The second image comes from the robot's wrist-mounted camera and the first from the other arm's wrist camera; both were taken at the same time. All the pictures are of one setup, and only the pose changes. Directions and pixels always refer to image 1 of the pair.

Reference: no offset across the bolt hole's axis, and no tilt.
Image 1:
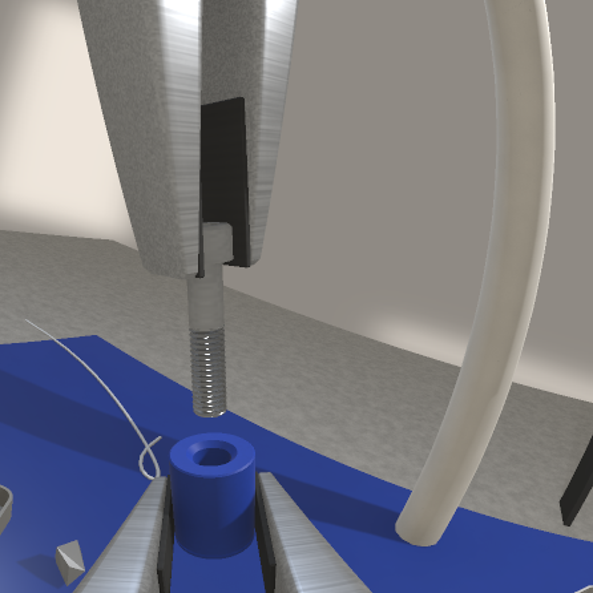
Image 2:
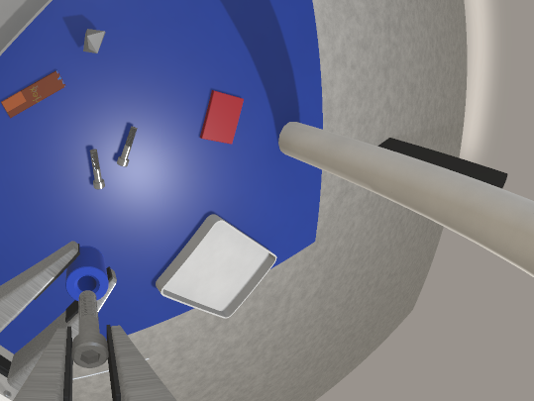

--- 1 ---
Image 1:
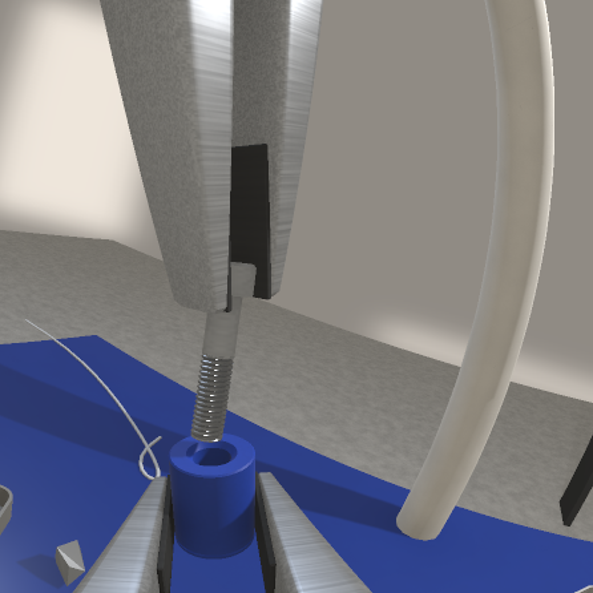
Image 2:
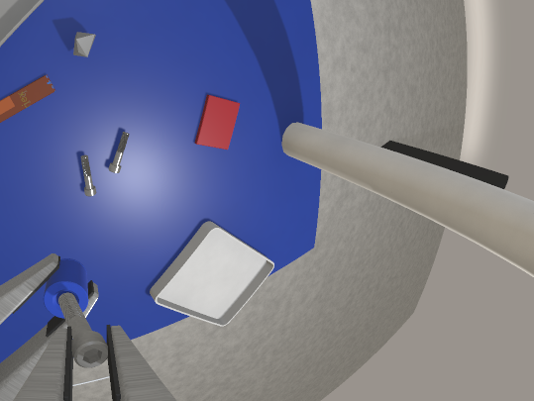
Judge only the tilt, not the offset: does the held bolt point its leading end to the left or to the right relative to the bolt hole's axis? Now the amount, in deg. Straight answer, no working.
Left, 10 deg

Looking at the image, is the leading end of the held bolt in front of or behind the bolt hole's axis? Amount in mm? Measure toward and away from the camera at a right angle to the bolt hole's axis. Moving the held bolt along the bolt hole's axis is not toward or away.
Behind, 2 mm

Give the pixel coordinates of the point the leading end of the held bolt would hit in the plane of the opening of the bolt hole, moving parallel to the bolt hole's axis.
(206,447)

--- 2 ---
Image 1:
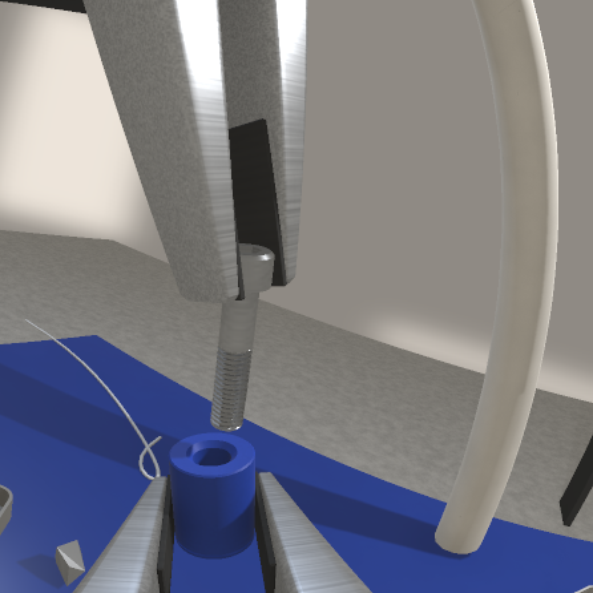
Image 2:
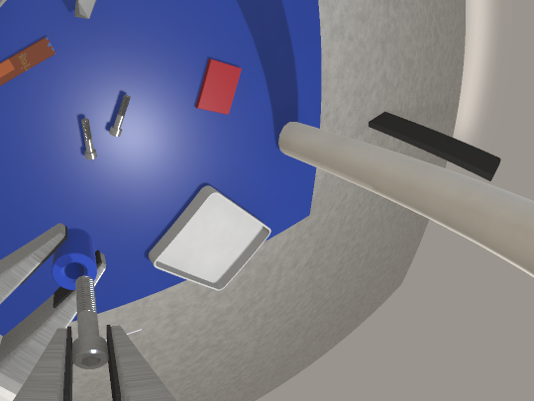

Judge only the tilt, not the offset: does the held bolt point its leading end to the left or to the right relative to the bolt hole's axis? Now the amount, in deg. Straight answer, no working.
Left, 7 deg

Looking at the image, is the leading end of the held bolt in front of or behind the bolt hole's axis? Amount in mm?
Behind, 2 mm

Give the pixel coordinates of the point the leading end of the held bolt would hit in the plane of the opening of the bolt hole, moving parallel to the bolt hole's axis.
(227,446)

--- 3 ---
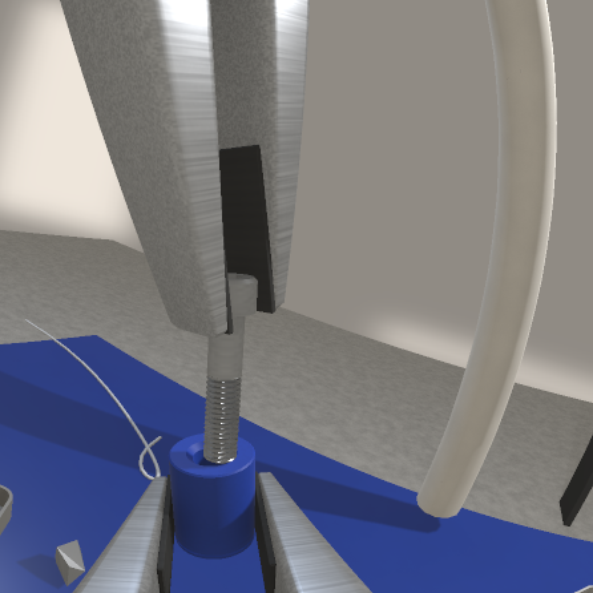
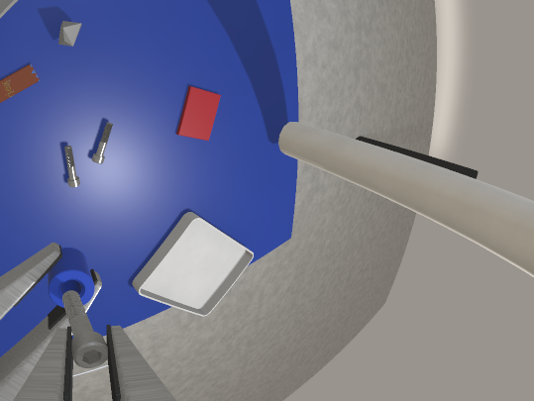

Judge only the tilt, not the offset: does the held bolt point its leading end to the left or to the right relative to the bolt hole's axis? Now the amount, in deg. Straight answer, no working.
Left, 4 deg

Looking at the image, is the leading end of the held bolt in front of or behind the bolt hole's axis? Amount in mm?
In front, 3 mm

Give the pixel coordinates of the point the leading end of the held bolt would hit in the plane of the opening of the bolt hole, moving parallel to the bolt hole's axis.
(220,458)
